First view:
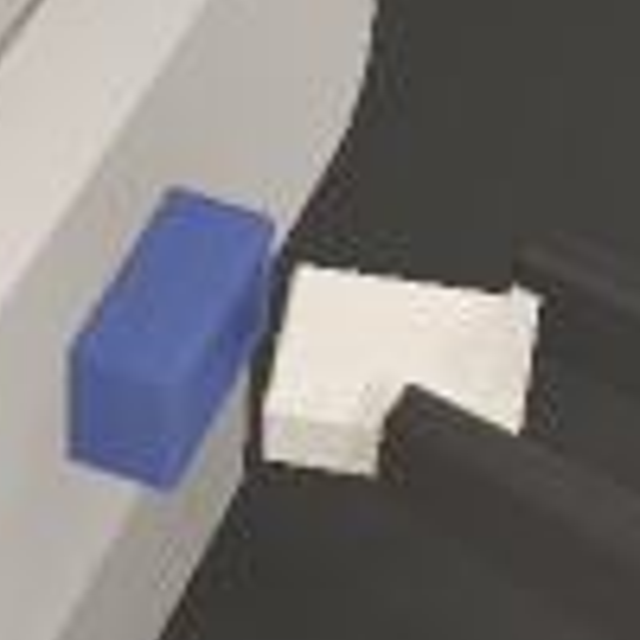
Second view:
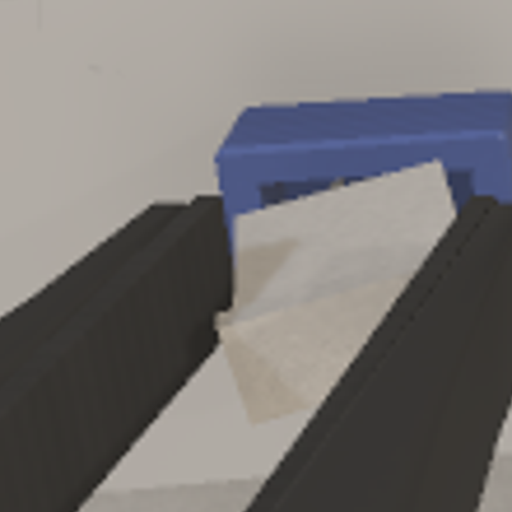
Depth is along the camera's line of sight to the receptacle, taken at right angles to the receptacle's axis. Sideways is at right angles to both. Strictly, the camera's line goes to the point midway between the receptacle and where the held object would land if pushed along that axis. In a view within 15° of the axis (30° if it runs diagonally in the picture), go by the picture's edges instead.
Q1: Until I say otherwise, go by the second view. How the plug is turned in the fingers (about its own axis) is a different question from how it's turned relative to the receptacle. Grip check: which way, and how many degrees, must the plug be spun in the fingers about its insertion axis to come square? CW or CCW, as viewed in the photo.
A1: CW 8.9°

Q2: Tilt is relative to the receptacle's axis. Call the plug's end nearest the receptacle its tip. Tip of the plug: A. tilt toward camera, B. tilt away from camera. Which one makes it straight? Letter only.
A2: A

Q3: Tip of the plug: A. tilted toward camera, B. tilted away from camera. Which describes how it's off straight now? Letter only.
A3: B

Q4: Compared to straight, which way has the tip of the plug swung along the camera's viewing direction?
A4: Away from the camera

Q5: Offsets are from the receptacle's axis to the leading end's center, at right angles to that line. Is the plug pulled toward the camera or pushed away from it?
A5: pulled

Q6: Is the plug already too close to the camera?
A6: Yes

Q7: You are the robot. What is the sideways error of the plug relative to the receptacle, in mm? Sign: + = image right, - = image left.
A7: -1 mm

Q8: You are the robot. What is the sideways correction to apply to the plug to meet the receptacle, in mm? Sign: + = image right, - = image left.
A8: +1 mm

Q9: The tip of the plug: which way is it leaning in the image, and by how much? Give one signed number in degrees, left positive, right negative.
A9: 9.8°

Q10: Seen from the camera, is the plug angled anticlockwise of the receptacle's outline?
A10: Yes
